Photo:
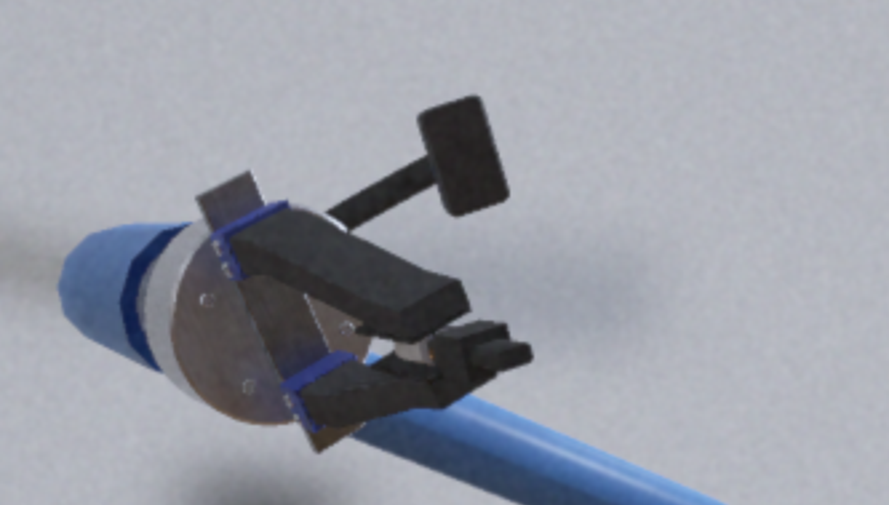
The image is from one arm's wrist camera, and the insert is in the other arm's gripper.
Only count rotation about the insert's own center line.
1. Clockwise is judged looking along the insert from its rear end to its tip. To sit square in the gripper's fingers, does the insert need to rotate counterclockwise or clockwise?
Clockwise

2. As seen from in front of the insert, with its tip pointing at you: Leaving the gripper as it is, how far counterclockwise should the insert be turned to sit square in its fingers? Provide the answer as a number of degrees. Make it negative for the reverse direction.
+10.5

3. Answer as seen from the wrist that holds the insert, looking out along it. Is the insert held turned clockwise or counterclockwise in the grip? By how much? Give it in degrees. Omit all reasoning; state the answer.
10.5 degrees counterclockwise

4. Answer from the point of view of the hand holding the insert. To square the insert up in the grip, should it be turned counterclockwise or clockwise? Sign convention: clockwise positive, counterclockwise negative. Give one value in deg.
+10.5

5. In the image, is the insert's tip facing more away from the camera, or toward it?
Toward
